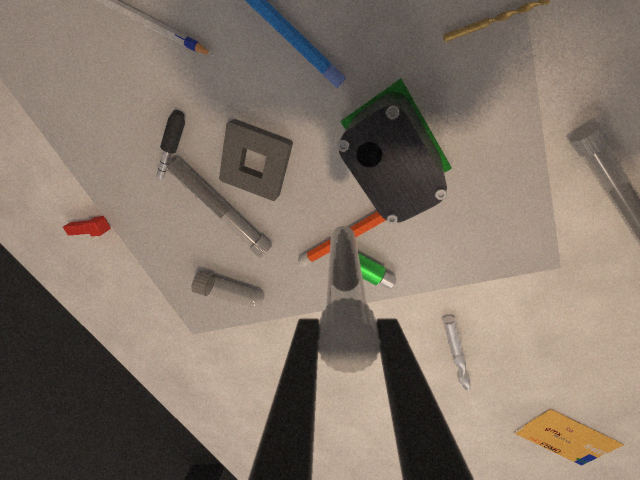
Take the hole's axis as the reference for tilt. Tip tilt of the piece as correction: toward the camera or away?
As correction, the tip should be tilted 16.9° toward the camera.

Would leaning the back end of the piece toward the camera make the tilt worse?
Yes

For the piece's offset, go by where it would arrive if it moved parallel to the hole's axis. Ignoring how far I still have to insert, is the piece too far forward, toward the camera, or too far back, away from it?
It's too far back.

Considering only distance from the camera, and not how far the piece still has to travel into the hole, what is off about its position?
It is too far from the camera

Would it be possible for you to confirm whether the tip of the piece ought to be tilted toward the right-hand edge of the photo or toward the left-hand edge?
It ought to be tilted toward the right-hand edge.
